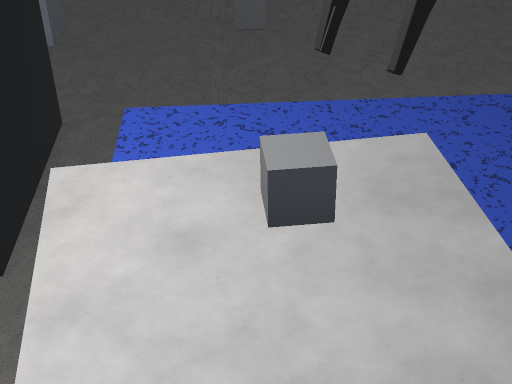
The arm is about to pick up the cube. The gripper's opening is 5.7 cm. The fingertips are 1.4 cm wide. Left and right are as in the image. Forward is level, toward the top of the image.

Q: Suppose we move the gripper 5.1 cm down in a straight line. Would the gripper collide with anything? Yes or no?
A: No
